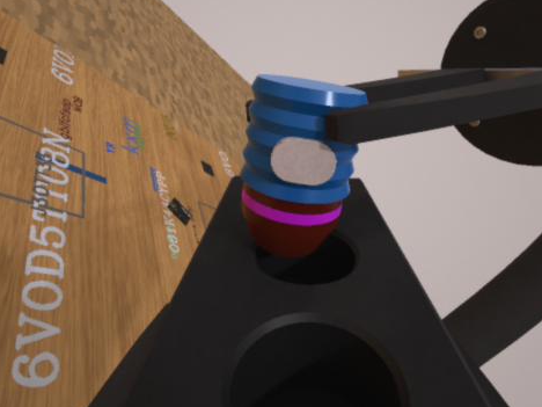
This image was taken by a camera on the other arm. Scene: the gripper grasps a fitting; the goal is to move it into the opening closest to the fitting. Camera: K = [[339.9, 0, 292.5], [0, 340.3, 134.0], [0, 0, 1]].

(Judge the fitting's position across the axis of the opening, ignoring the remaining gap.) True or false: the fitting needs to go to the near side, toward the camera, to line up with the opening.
True

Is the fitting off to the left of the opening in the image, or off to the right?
It's off to the left.

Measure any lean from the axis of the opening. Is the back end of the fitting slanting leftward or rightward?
It slants rightward.

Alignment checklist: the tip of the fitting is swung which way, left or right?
left

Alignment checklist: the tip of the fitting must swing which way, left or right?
right
